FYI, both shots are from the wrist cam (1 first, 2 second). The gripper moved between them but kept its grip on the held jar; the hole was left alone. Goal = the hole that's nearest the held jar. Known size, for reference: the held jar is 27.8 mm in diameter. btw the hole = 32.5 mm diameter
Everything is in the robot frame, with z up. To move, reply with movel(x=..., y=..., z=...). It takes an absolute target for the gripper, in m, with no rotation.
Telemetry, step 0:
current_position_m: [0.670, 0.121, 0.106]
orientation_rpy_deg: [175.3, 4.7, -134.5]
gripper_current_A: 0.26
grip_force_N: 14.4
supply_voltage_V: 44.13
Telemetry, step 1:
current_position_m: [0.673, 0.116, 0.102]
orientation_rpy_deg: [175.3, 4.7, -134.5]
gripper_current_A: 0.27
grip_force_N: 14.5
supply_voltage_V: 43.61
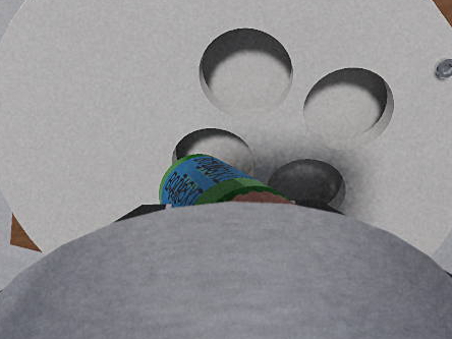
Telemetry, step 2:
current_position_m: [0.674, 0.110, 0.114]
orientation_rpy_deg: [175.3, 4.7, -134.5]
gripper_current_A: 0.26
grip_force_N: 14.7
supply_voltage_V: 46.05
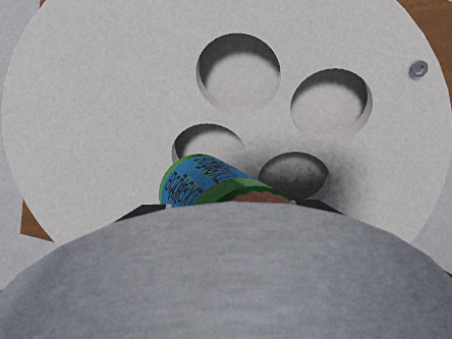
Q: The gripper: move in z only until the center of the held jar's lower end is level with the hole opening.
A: movel(x=0.674, y=0.110, z=0.091)
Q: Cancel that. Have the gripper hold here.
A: movel(x=0.674, y=0.110, z=0.114)
